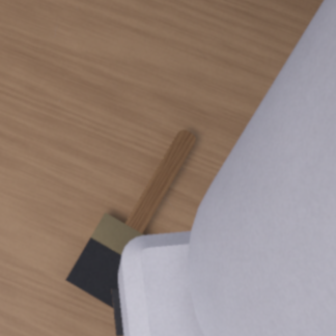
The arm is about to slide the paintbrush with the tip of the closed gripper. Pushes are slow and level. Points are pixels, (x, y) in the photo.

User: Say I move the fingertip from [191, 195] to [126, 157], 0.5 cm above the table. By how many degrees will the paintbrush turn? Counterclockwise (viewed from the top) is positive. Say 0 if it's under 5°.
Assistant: 31
